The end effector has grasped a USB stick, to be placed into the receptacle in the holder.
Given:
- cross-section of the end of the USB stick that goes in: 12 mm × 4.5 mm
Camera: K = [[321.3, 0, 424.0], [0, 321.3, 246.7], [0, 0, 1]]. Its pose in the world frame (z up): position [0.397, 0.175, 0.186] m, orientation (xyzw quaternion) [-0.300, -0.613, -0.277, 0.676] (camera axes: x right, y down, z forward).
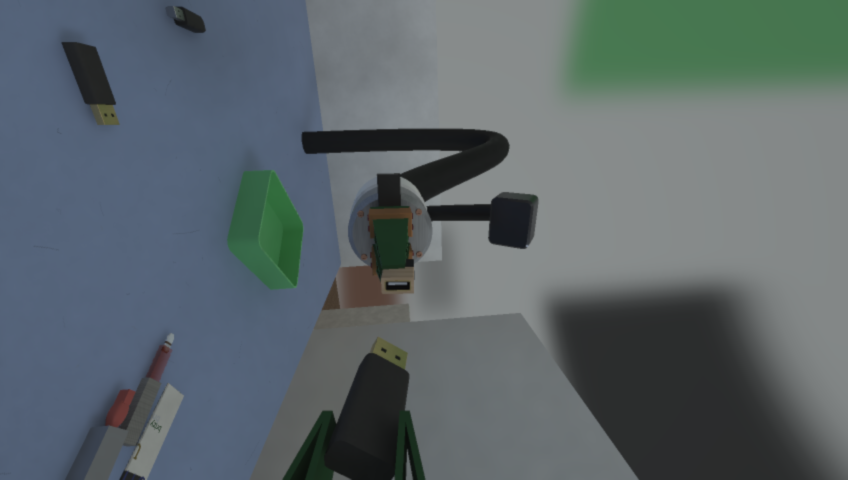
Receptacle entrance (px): (397, 285)
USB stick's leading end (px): (390, 349)
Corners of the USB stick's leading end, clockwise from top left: (378, 336), (408, 352), (401, 362), (371, 345)
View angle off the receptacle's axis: 28°
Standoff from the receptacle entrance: 57.4 mm
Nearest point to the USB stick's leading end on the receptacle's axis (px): (389, 363)
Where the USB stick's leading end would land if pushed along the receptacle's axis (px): (398, 275)

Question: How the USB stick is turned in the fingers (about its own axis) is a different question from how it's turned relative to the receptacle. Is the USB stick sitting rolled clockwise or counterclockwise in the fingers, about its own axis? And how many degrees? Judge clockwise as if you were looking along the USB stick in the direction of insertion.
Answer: 31° clockwise

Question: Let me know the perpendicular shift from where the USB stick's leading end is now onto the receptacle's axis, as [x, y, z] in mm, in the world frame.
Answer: [2.7, 5.4, -0.6]

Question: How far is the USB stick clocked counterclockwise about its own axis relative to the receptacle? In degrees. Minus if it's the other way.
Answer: -31

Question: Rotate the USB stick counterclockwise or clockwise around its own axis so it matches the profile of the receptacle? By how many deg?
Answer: 31° counterclockwise

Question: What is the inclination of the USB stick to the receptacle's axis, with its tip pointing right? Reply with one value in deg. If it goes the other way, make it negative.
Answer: 5

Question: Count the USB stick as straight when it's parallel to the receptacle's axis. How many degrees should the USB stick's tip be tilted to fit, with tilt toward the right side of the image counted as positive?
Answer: -5°

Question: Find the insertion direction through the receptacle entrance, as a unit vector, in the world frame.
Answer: [-0.89, 0.45, 0.06]

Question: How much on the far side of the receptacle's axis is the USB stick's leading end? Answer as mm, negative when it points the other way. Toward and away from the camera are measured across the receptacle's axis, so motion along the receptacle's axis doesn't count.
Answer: -6.0

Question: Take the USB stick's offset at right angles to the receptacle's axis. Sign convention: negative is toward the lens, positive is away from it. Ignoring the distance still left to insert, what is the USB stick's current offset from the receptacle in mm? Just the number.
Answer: -6.0

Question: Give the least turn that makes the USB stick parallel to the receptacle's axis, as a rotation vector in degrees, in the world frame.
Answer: [-1, -4, 6]

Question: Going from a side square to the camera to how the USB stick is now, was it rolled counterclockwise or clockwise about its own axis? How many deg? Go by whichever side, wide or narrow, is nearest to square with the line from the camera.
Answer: 16° clockwise

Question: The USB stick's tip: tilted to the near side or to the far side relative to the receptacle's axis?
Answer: Far side

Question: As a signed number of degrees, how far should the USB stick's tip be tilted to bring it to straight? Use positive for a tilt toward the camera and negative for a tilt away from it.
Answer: +5°
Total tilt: 7°
